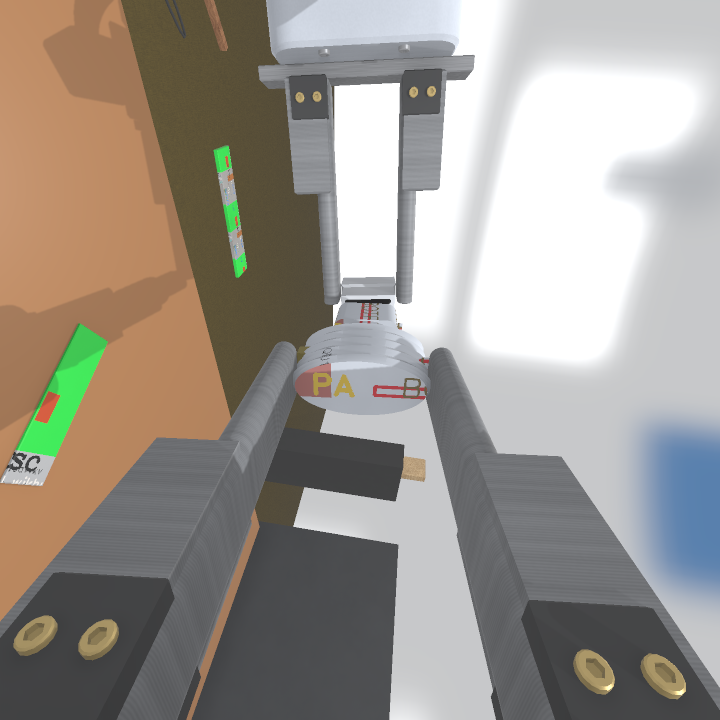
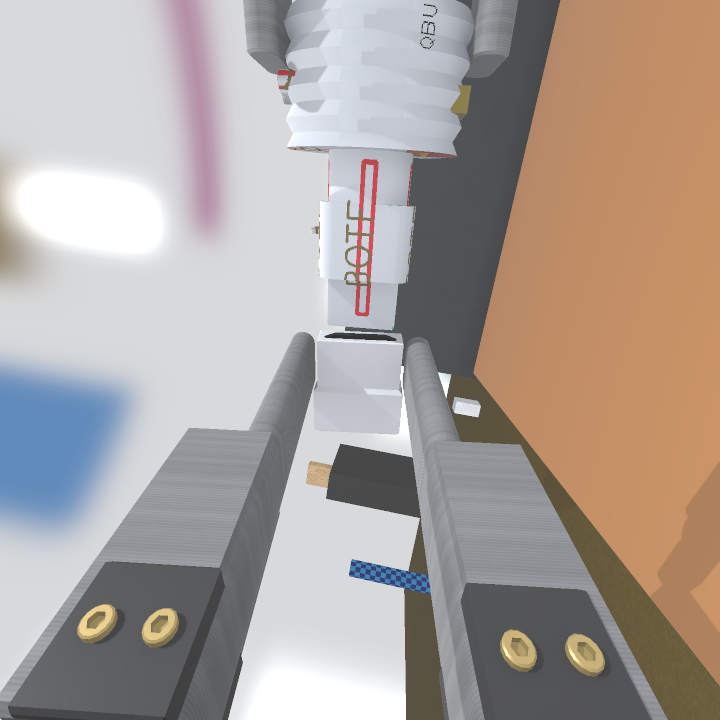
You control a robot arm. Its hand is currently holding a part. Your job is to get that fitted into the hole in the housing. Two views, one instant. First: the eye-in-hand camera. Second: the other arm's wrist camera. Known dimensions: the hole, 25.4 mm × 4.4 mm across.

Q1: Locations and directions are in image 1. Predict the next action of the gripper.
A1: Roll the part 3° anticlockwise, as seen from its tail end. Then slide it straight in.
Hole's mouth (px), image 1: (368, 304)
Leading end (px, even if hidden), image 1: (368, 306)
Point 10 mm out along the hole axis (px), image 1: (367, 309)
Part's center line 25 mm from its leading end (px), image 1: (366, 322)
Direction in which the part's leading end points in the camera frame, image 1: [0.06, -0.47, 0.88]
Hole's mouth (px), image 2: (360, 336)
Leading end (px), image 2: (360, 326)
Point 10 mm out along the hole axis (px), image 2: (361, 310)
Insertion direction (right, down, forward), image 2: [-0.03, 0.89, 0.45]
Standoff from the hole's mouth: 4.0 mm
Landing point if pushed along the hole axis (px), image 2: (360, 336)
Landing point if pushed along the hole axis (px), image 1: (368, 304)
